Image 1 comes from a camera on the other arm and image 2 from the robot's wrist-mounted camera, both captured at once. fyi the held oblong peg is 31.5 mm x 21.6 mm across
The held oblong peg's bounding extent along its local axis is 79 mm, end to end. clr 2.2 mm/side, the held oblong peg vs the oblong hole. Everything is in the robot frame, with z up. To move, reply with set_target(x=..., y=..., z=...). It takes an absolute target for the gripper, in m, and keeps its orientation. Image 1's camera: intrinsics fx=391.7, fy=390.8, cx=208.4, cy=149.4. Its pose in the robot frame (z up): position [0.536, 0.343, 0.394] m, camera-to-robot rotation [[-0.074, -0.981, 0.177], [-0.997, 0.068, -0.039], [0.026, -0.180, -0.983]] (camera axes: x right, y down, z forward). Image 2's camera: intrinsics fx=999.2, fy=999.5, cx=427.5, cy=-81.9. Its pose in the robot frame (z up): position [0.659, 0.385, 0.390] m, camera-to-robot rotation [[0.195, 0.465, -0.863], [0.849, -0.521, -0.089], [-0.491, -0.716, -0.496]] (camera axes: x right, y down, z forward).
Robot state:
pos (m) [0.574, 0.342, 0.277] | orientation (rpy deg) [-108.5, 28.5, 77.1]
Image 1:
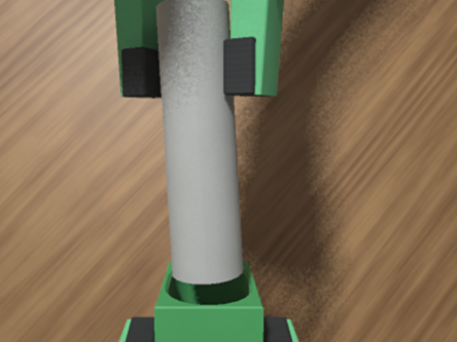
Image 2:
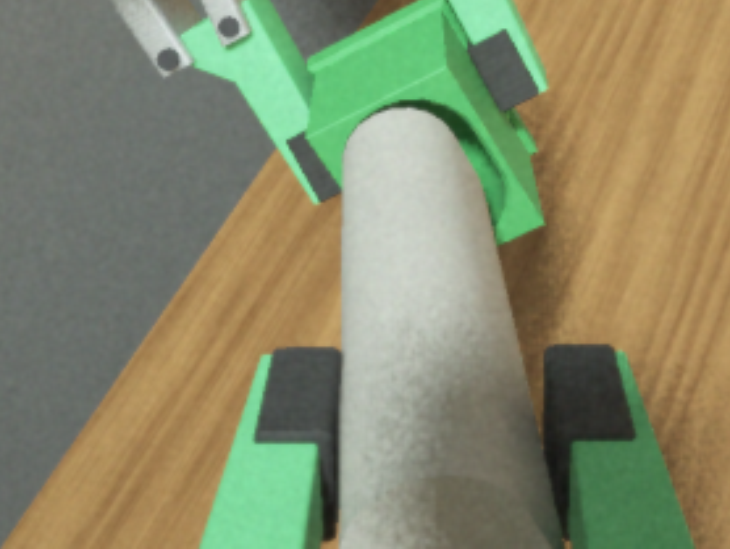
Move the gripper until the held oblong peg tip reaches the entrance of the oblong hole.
set_target(x=0.568, y=0.342, z=0.270)

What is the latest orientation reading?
[-108.5, 28.5, 77.1]

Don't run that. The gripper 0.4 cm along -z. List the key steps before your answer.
Now at [0.574, 0.342, 0.277]
Move by [0.000, 0.000, -0.004]
x: 0.574 + 0.000 = 0.574
y: 0.342 + 0.000 = 0.342
z: 0.277 - 0.004 = 0.273
Final answer: set_target(x=0.574, y=0.342, z=0.273)
